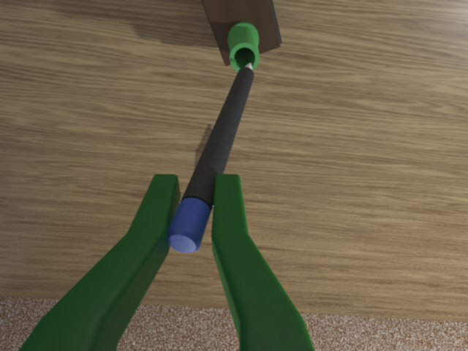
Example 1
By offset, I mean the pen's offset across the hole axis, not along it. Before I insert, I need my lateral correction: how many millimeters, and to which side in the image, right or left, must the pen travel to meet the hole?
3 mm, left
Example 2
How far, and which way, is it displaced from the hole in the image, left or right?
3 mm right
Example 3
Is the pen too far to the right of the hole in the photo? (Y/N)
Y
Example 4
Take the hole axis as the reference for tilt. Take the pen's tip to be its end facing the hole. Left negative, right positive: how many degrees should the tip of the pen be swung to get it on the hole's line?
-10°
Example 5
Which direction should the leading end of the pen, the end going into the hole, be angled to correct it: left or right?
left
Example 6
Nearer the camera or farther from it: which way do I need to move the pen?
Nearer the camera.
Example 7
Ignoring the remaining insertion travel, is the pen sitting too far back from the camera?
Yes.
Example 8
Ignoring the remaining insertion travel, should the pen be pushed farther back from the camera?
No.
